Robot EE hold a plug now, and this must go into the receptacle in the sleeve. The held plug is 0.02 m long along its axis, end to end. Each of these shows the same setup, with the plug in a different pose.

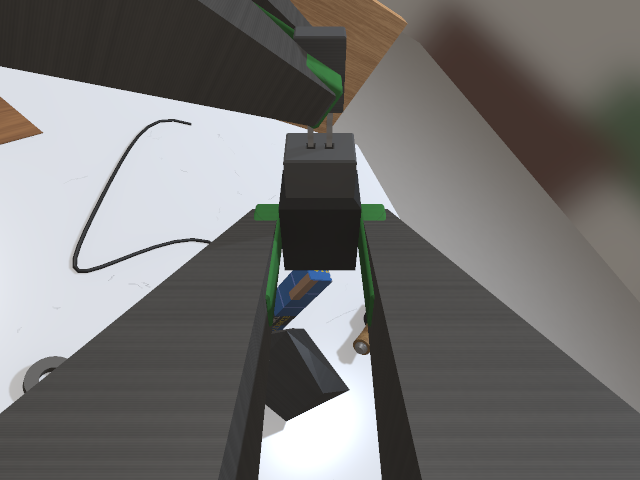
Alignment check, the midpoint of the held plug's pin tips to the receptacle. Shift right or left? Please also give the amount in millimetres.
0.0 mm
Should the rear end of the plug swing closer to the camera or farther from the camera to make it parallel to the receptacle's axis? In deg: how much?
0°
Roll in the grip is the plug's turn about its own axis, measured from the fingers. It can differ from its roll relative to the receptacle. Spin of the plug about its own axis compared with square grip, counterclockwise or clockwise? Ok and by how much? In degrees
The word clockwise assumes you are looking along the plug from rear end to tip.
0°
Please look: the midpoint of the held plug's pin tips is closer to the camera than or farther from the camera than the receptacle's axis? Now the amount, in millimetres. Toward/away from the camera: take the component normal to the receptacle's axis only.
0.0 mm
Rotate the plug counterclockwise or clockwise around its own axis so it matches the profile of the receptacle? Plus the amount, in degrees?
0°
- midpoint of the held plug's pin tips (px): (319, 145)
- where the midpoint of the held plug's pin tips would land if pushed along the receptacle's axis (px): (319, 145)
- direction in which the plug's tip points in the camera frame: [0.00, 0.69, 0.72]
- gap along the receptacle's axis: 0.2 mm

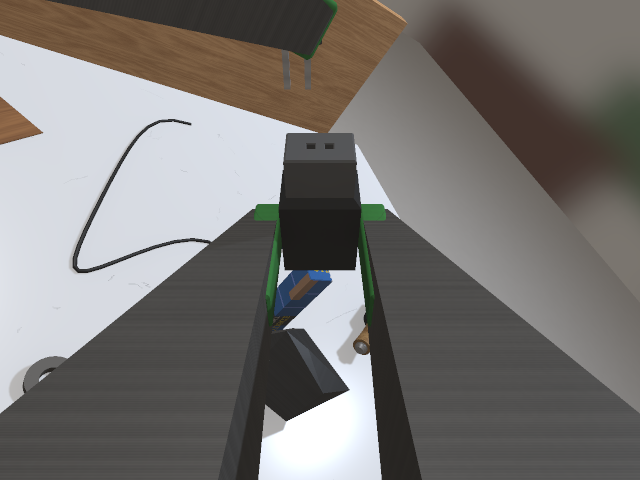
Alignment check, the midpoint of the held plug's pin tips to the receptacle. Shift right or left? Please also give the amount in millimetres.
right, 3.8 mm
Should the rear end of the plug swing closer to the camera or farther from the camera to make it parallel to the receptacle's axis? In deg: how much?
farther, 1°
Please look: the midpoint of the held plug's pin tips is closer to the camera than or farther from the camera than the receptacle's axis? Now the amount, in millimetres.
farther, 0.2 mm
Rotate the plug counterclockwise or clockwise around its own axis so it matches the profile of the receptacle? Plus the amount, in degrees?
clockwise, 1°
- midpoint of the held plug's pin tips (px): (297, 88)
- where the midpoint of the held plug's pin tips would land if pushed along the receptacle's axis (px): (300, 145)
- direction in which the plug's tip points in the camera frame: [0.00, 0.68, 0.73]
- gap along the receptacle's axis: 11.3 mm

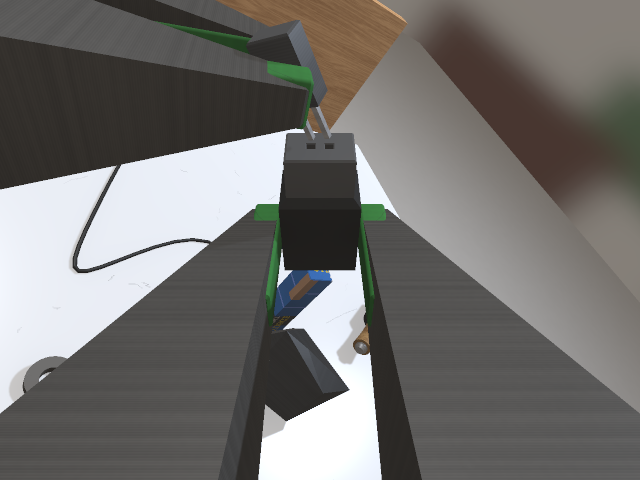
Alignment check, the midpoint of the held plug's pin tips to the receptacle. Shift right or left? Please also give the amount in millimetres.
0.0 mm
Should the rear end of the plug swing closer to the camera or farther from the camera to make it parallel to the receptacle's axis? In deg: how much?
farther, 2°
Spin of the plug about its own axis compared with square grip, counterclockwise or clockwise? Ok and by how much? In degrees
clockwise, 29°
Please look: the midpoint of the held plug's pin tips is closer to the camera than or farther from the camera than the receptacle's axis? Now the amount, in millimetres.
farther, 0.2 mm
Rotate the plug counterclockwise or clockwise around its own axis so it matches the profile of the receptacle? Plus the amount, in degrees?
counterclockwise, 22°
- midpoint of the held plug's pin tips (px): (319, 137)
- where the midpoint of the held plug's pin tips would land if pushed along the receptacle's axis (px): (319, 145)
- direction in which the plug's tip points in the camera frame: [0.36, 0.62, 0.69]
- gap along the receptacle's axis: 1.6 mm
